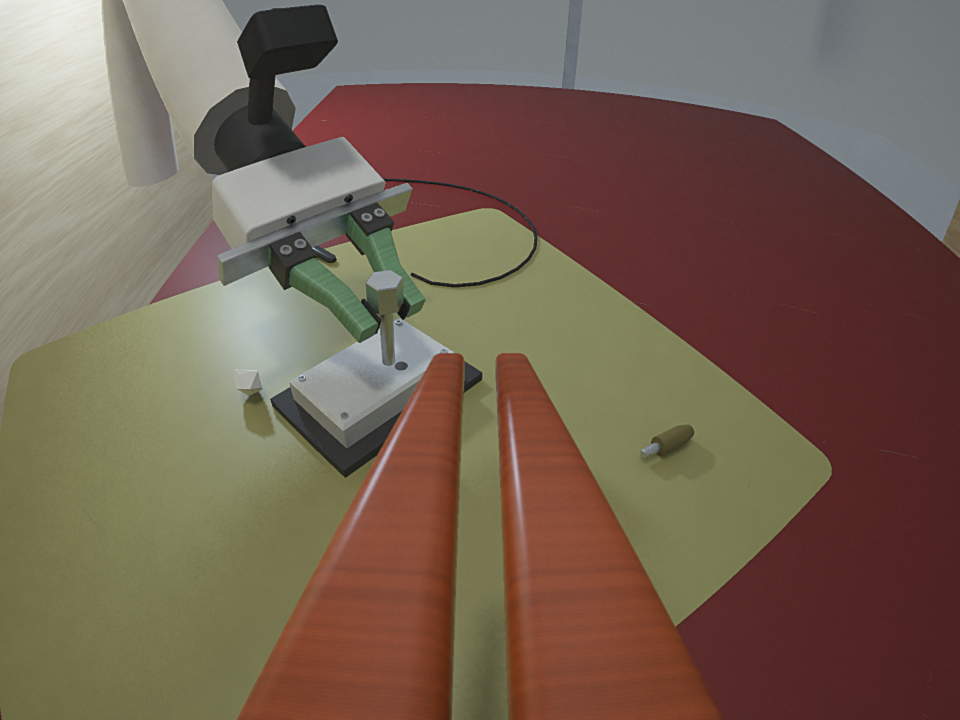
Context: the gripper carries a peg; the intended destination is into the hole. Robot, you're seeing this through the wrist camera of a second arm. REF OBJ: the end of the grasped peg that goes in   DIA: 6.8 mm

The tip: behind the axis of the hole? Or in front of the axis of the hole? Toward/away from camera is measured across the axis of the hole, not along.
In front
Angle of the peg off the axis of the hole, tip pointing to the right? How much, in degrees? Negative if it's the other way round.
-1
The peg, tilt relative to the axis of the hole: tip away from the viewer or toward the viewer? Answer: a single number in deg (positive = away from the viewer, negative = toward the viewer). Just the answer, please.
2
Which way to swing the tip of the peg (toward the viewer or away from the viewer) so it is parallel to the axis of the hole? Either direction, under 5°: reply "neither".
neither
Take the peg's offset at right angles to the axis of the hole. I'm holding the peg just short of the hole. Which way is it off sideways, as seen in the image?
Left.
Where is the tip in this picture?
[388, 361]
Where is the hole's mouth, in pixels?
[401, 366]
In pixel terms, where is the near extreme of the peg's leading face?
[389, 366]
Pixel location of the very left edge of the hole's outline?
[394, 366]
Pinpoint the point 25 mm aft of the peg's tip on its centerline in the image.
[386, 323]
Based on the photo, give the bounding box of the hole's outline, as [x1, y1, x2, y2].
[394, 361, 408, 370]
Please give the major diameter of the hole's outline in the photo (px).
14
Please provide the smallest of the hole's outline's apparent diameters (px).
9
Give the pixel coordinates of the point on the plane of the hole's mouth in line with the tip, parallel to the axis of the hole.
[389, 373]
